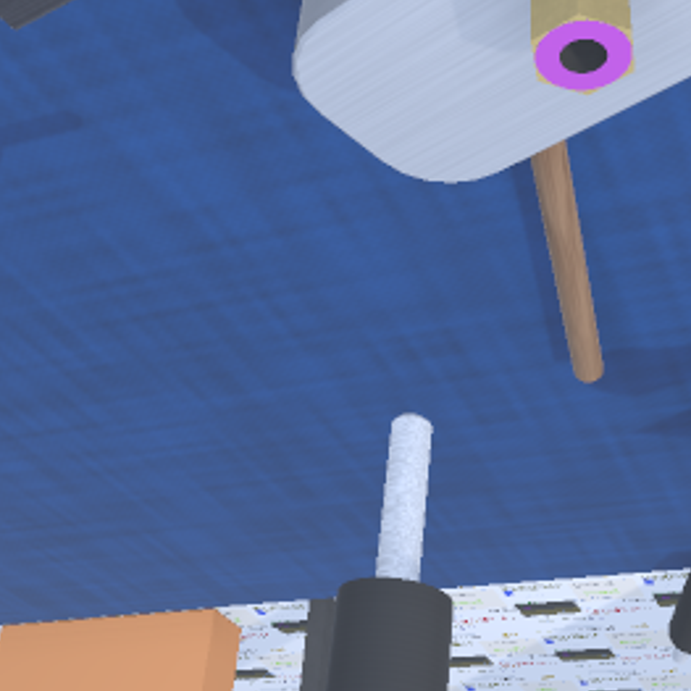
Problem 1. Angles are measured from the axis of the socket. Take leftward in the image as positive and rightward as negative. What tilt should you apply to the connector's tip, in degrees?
2°
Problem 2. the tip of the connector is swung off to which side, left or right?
right
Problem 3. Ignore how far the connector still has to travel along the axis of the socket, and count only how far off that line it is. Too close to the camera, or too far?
Too far.
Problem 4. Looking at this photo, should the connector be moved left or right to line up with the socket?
It should be moved right.
